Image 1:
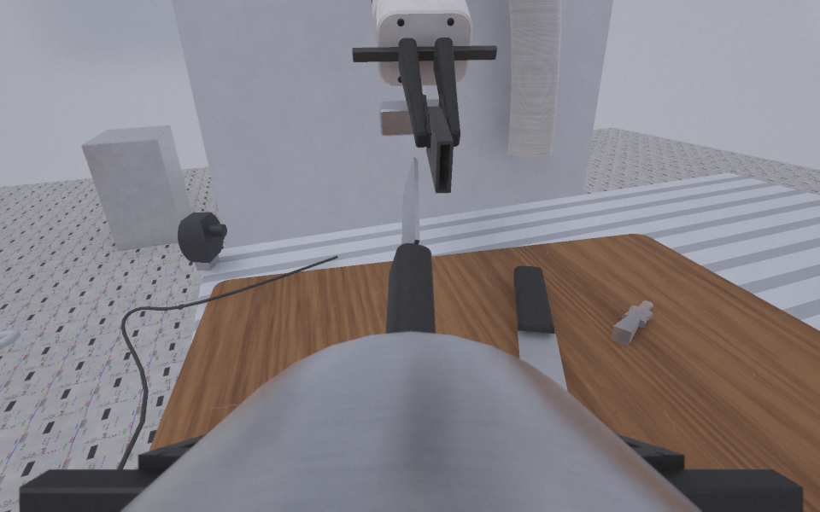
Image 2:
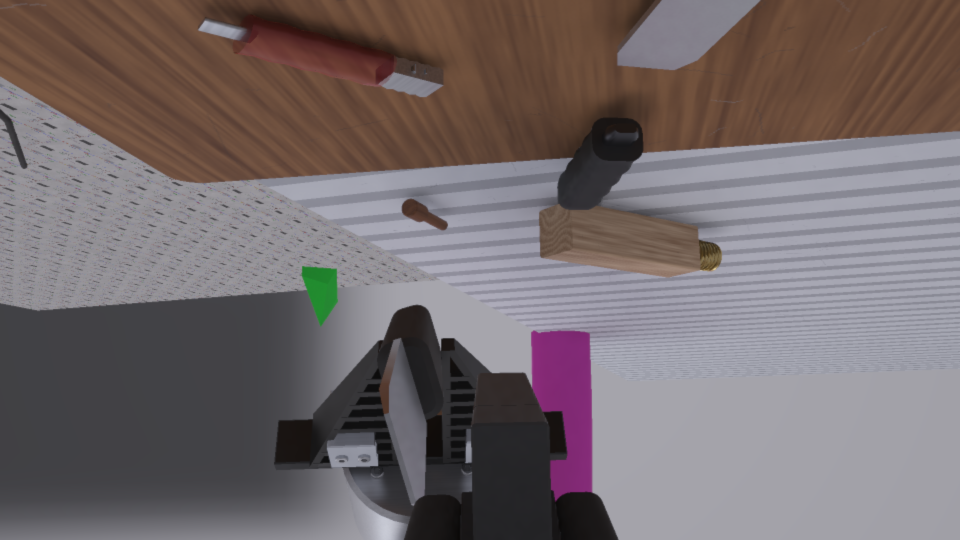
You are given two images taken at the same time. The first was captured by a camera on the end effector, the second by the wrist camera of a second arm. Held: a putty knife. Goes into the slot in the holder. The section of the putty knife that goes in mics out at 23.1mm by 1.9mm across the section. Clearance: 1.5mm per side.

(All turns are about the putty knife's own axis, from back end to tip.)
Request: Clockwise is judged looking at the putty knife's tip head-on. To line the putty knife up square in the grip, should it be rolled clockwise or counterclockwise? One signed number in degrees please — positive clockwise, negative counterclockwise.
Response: 15
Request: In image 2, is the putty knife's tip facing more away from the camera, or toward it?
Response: toward
